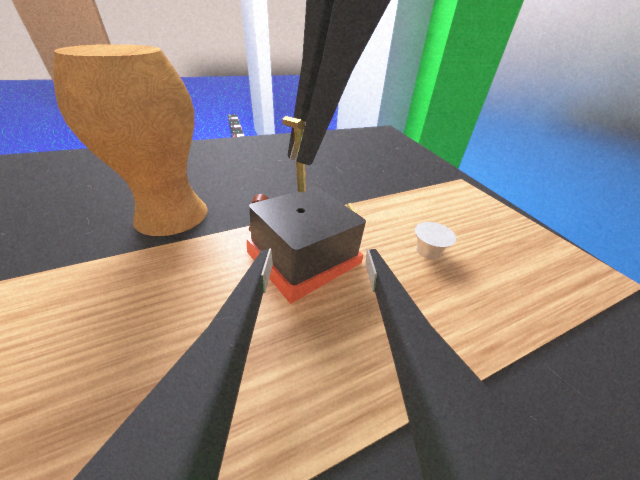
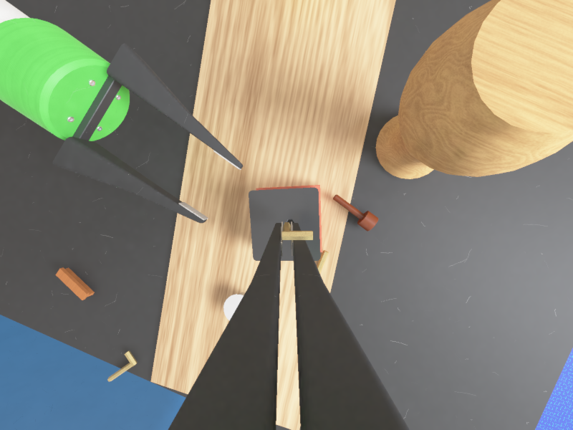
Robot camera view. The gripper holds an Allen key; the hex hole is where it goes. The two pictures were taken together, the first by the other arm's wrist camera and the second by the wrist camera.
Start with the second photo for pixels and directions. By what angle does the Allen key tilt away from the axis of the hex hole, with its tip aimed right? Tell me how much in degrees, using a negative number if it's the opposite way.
-8
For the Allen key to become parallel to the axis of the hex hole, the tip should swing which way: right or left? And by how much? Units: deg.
8 deg right
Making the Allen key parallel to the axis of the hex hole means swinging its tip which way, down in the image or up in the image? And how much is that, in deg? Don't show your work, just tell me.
2 deg up
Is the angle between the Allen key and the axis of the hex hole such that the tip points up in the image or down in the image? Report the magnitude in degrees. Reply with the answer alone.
2 deg down
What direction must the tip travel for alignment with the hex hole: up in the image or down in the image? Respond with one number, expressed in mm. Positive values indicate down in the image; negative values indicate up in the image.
0.7
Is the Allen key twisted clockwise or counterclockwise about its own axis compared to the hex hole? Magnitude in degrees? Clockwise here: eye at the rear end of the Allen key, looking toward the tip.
Hard to tell from this view: somewhere between 32 deg clockwise and 3 deg counterclockwise. I'd look again from closer, or from another side.
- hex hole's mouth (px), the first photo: [300, 210]
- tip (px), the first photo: [301, 191]
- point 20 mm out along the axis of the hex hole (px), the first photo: [302, 187]
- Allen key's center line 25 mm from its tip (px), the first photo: [300, 158]
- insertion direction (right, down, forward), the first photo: [-0.10, 0.79, 0.60]
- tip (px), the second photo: [286, 225]
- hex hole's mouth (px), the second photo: [290, 222]
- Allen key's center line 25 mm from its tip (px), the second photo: [286, 229]
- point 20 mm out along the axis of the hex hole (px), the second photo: [287, 226]
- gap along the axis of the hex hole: 17.6 mm
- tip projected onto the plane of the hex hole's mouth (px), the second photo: [289, 222]
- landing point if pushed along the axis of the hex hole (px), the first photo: [300, 211]
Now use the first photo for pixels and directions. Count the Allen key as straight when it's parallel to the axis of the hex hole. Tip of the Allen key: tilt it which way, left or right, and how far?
6° to the left
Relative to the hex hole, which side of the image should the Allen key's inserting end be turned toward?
Left
